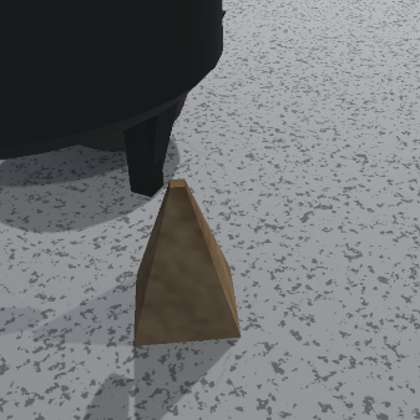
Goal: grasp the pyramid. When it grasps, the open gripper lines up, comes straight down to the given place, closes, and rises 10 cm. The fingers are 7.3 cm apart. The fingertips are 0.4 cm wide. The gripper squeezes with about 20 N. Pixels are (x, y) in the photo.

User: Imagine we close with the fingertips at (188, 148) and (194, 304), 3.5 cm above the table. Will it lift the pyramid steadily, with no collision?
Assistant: Yes.
